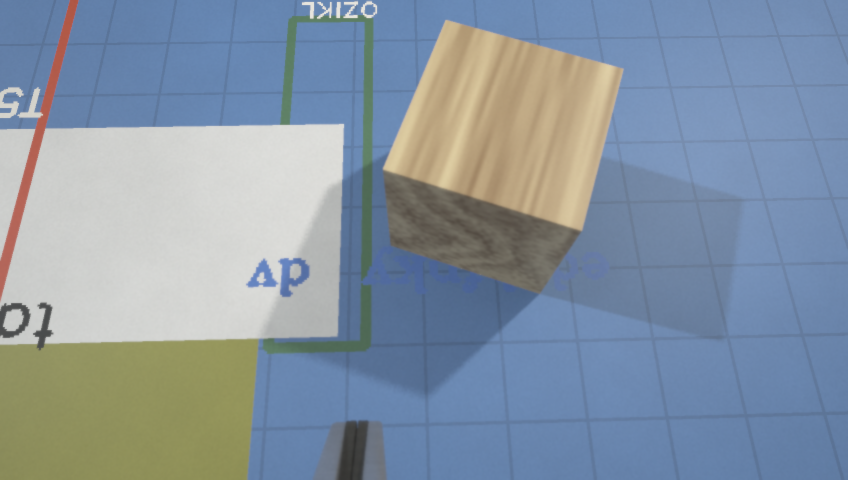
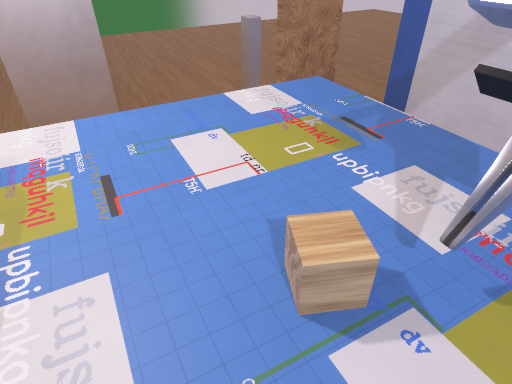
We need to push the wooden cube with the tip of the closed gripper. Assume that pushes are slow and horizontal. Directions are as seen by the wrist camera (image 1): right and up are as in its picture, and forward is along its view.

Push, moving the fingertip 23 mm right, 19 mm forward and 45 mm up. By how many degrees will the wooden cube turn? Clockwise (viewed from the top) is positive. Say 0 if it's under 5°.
0
